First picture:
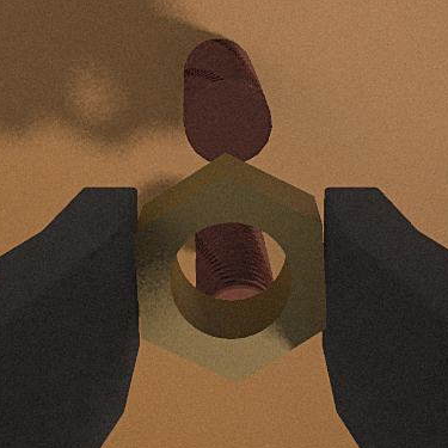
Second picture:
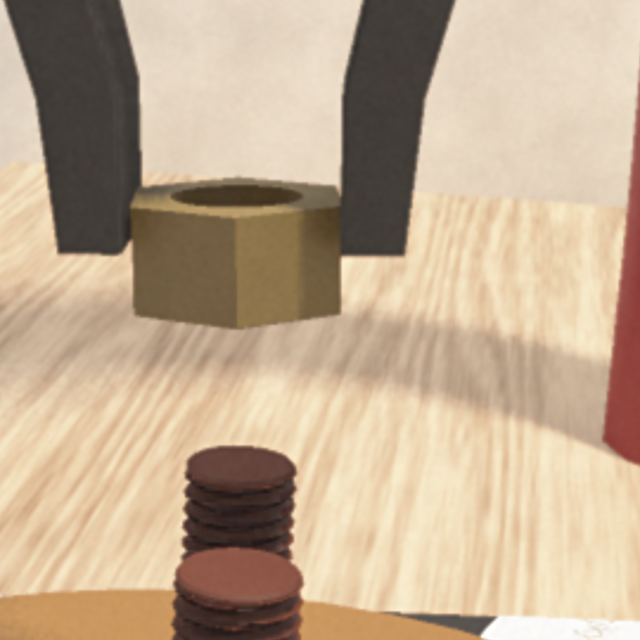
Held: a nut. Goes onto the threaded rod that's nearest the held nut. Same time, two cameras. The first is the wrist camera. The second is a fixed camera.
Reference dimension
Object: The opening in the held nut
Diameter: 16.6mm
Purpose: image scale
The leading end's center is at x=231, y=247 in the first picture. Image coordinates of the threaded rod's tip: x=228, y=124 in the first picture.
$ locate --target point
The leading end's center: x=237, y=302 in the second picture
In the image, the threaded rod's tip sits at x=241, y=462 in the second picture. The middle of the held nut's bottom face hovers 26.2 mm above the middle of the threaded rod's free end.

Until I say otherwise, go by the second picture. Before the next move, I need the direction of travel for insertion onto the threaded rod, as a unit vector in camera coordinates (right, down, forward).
[-0.05, 0.94, 0.35]
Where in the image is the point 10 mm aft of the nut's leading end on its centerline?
x=237, y=224
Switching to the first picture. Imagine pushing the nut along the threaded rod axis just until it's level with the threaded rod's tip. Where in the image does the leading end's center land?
x=224, y=193
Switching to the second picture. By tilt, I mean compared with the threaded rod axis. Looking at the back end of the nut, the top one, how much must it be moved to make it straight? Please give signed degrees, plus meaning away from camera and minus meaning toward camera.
-2°
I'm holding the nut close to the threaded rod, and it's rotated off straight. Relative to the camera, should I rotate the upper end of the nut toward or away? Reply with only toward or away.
toward
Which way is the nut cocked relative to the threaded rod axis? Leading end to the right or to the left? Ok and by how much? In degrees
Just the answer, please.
Right, 3 degrees
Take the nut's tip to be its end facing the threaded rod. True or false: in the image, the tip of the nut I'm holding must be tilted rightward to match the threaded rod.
False
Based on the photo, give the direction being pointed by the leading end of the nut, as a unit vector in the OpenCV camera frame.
[0.00, 0.95, 0.32]
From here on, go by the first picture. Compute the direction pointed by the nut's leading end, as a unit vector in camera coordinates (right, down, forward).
[0.00, -0.14, 0.99]
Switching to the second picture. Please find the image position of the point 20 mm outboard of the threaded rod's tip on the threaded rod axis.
x=247, y=323
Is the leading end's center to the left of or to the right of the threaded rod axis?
Left
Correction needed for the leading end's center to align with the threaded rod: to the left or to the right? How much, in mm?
Right, 1.4 mm
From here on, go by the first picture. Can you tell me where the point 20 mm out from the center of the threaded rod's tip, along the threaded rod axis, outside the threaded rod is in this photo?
x=233, y=154
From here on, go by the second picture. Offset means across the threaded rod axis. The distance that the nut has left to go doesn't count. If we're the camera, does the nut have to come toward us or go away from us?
away from us
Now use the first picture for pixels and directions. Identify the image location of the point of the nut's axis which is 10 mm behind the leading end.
x=231, y=271
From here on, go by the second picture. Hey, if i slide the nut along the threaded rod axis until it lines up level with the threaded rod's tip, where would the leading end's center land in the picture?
x=229, y=494
